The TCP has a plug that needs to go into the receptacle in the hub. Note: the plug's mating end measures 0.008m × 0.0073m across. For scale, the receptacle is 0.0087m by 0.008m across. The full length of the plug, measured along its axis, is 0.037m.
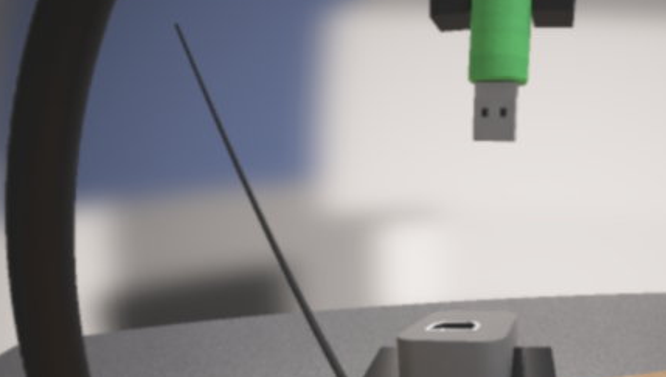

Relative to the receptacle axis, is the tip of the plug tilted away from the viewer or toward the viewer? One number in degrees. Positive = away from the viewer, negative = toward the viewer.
11

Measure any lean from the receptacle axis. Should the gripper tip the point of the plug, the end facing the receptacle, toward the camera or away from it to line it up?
Toward the camera

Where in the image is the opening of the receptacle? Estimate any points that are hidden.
(454, 325)

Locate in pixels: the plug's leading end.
(495, 141)

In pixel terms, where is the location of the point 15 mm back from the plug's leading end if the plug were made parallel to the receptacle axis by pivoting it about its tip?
(497, 72)

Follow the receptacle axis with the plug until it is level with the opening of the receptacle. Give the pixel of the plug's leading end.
(493, 326)

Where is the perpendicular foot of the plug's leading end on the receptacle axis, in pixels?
(455, 142)

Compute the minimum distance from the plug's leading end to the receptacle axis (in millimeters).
8
